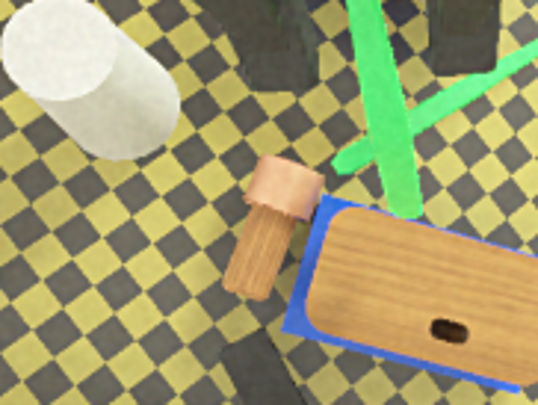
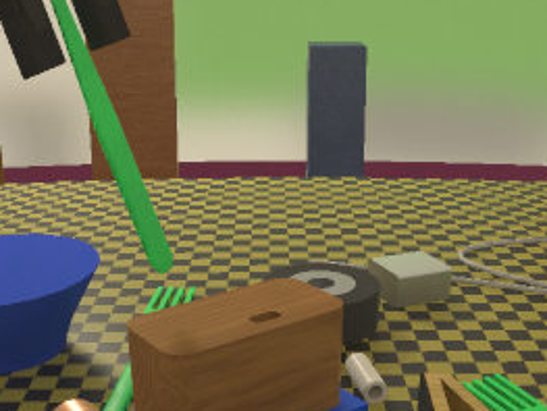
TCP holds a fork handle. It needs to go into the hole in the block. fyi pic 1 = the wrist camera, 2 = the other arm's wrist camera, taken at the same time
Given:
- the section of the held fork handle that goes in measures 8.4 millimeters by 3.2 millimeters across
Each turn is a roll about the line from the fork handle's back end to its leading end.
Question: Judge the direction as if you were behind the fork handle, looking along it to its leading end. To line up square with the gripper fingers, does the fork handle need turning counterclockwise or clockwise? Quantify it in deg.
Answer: 13° counterclockwise
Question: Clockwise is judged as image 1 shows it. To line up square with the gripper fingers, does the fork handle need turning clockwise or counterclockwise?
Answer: counterclockwise
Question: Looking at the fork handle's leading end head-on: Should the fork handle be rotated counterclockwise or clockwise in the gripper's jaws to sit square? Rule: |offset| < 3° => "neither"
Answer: clockwise
